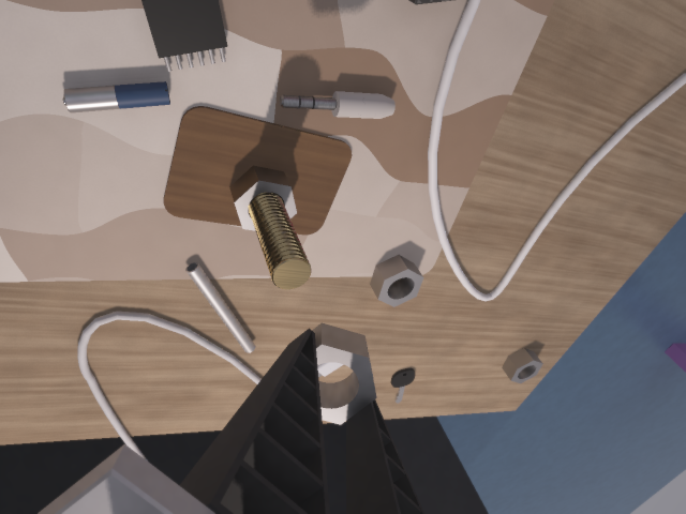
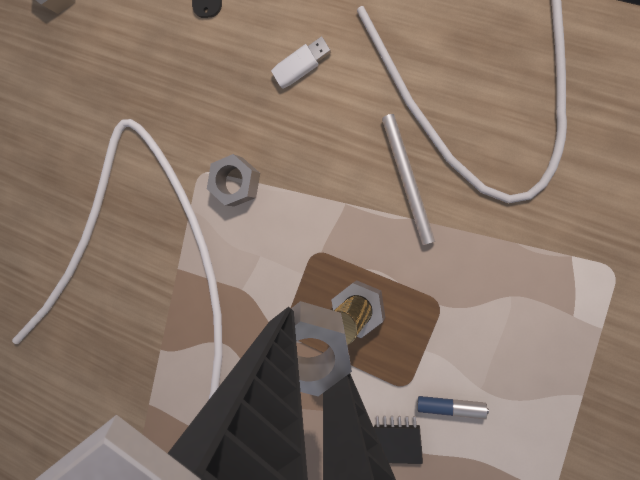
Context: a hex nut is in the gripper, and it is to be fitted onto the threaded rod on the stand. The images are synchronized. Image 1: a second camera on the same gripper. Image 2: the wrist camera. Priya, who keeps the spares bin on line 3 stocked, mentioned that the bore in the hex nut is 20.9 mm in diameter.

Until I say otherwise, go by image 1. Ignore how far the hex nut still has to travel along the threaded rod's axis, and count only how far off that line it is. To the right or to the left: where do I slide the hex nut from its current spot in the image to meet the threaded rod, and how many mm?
To the left, 2 mm

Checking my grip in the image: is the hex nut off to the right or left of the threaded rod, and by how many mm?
Right, 2 mm

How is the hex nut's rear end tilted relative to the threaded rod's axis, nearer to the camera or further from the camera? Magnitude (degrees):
nearer, 23°

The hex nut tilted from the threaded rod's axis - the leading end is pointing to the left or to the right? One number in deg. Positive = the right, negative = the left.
11

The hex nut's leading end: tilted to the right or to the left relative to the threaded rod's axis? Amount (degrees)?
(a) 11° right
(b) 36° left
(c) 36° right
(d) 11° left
a

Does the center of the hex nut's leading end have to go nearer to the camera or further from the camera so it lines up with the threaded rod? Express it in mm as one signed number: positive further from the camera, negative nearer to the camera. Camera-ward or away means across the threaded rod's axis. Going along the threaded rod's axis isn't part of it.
-7
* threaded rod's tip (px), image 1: (292, 275)
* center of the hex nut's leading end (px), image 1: (330, 361)
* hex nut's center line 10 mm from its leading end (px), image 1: (331, 375)
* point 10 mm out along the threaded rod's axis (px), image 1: (297, 289)
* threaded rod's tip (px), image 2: (339, 329)
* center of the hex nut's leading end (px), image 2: (308, 337)
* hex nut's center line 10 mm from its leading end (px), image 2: (309, 350)
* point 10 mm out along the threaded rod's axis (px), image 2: (335, 333)
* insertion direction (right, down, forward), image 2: [0.24, -0.02, 0.97]
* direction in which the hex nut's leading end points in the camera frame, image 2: [-0.04, -0.35, 0.93]
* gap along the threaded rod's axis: 49 mm
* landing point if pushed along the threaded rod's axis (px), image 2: (332, 316)
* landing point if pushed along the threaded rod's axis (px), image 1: (300, 283)

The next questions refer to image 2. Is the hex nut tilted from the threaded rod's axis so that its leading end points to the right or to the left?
left

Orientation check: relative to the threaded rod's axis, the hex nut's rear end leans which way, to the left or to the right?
right

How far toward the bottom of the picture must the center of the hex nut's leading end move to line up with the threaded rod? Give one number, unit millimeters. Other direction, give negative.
6
